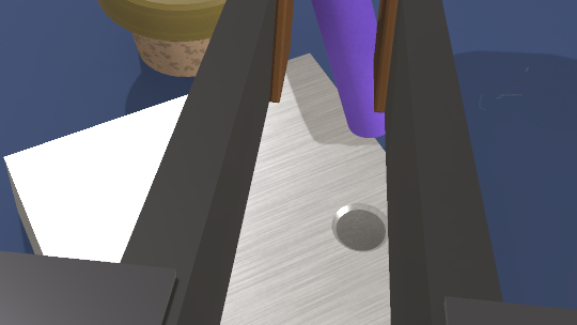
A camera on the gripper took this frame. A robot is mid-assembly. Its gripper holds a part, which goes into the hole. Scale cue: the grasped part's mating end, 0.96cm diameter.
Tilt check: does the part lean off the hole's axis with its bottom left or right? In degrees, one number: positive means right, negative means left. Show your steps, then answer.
Bottom at (374, 123)
20 mm back along its center line: (352, 42)
If it were straight, that would be at (385, 44)
The difference has a component of 33.2 px left
At about 5.87 px/mm, that's 33.2 / 5.87 = 5.7 mm
Its top leans asin(5.7 / 20) = 17° that way, so its bottom points right
Answer: 17
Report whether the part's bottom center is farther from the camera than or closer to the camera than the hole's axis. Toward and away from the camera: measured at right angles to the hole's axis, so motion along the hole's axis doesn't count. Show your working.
Bottom at (374, 123), hole at (361, 227)
Gap along the axis ≈ 26.5 mm
Pushed straight in, it lands at (361, 210)
Its miss has a component of 16.3 px farther from the camera
Scale that way ≈ 4.01 px/mm
Offset = 16.3 / 4.01 = 4.1 mm
Answer: Farther
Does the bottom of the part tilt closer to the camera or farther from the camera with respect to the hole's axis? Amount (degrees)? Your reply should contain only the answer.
0°
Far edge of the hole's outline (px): (364, 207)
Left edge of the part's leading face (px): (355, 123)
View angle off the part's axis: 45°
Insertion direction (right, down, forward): [-0.05, 0.72, 0.69]
